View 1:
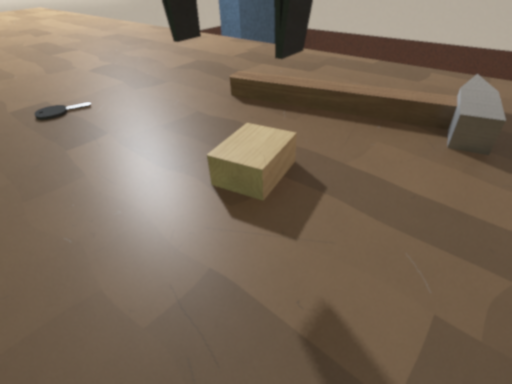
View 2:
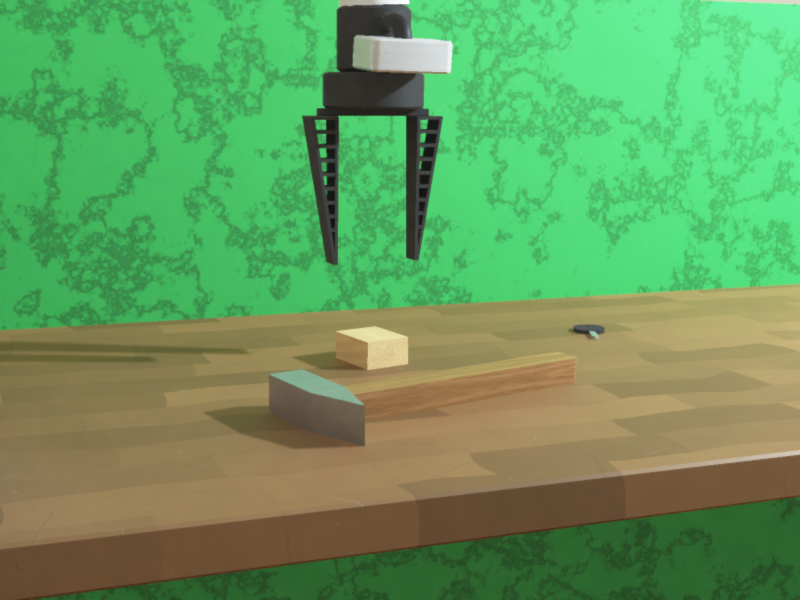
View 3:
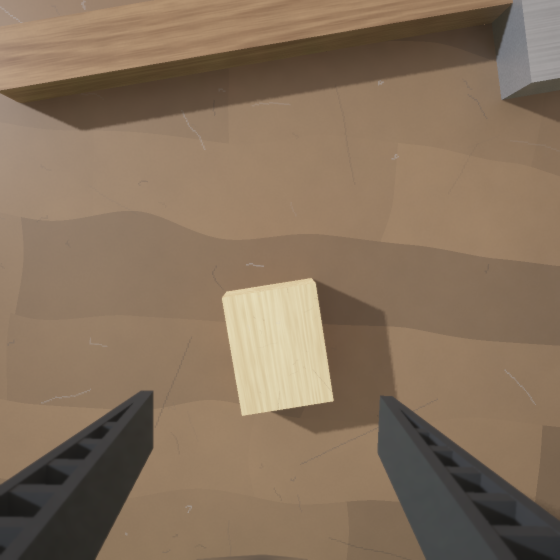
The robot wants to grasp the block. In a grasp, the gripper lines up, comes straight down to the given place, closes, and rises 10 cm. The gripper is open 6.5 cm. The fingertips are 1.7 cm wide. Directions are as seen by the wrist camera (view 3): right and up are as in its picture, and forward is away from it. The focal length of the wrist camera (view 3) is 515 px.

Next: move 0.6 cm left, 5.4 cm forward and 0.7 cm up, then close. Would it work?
No

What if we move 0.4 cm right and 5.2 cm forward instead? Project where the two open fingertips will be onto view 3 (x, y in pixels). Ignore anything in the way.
(195, 383) and (362, 387)

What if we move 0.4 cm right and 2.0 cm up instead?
(168, 351) and (393, 356)

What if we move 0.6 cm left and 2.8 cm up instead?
(134, 322) and (359, 328)

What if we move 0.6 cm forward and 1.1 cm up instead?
(158, 377) and (375, 382)
